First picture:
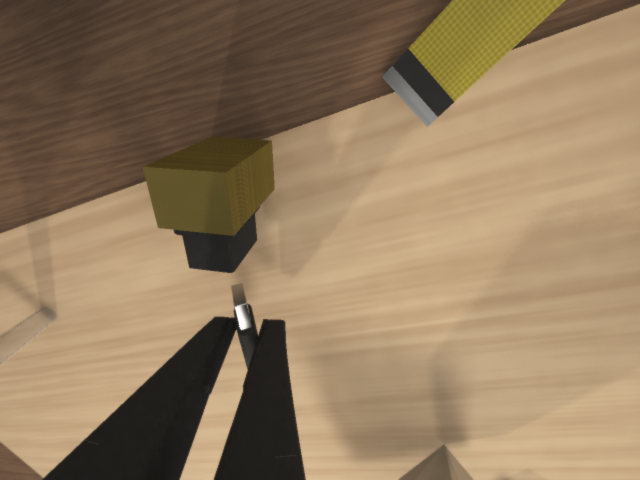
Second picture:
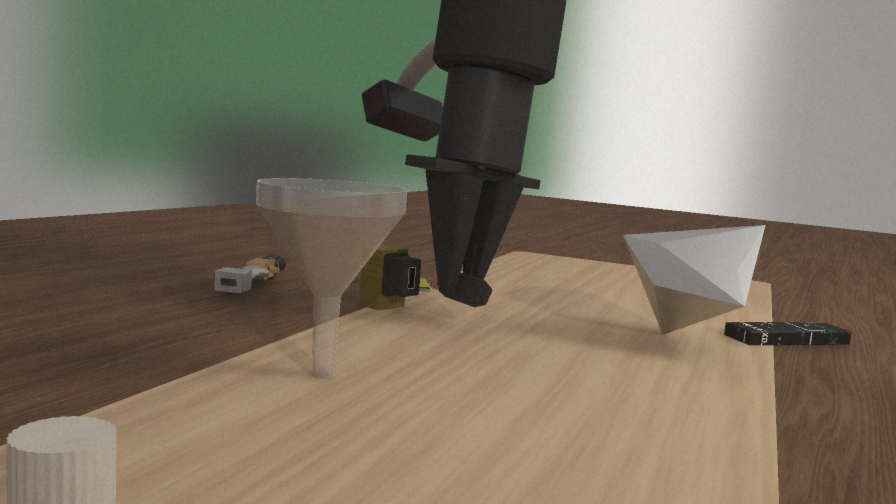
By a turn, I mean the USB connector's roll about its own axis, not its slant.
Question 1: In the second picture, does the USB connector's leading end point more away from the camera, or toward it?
Away
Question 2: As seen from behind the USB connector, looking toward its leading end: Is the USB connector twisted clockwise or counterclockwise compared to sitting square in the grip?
Clockwise
